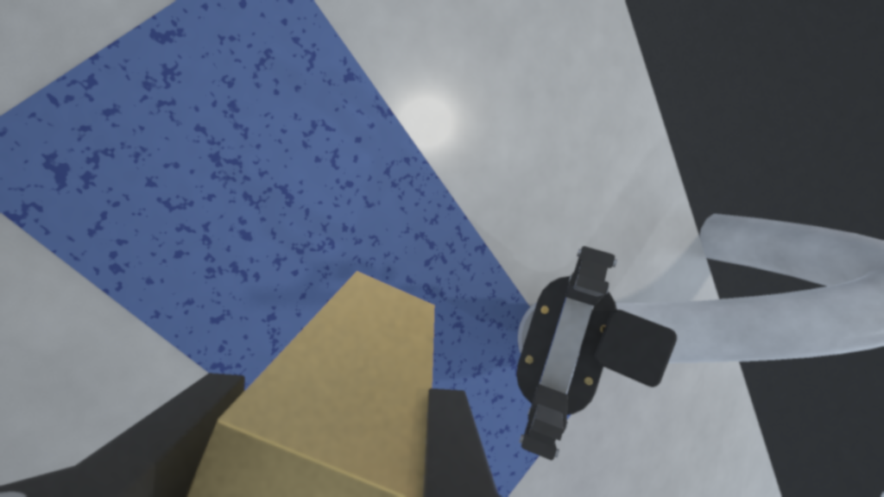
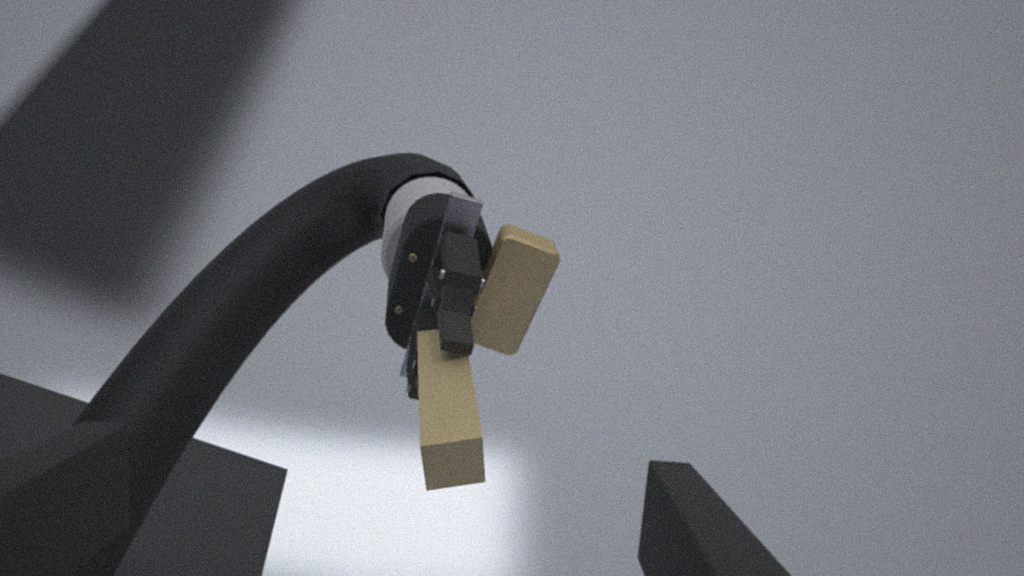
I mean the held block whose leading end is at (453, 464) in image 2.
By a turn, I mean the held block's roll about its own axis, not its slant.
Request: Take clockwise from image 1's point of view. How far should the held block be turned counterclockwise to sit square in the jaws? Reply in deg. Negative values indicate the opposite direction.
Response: 20
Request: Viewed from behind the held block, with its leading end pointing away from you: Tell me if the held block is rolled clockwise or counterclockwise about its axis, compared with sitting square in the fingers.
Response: clockwise
